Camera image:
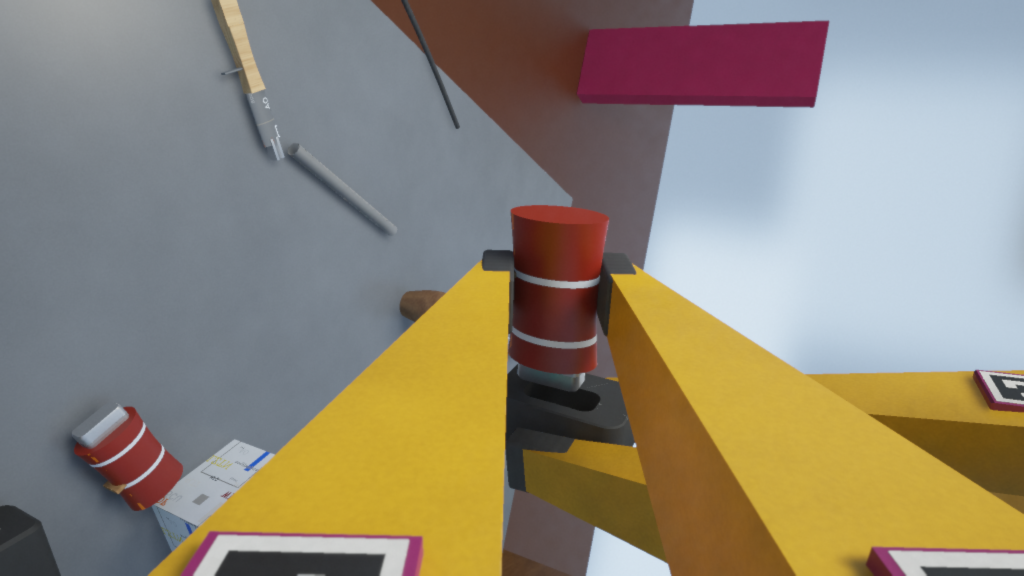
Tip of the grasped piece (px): [550, 379]
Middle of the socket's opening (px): [561, 394]
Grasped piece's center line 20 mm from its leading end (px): [553, 312]
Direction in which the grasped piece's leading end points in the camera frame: [-0.02, 0.93, 0.36]
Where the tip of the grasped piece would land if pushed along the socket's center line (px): [550, 385]
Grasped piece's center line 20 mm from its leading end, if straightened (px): [554, 312]

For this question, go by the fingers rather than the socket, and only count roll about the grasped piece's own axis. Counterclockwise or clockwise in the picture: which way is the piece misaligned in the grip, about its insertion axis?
clockwise

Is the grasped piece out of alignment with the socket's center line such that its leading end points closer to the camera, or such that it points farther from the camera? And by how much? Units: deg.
0 degrees

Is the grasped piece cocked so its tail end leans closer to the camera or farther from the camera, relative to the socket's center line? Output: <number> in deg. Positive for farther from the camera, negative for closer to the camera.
0

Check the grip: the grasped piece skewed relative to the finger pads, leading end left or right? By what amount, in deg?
0 degrees

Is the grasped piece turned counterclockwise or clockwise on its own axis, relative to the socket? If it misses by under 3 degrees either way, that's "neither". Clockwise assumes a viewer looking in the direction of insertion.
neither

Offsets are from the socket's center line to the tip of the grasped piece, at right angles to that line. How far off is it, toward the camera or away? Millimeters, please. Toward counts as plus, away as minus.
-3.9 mm
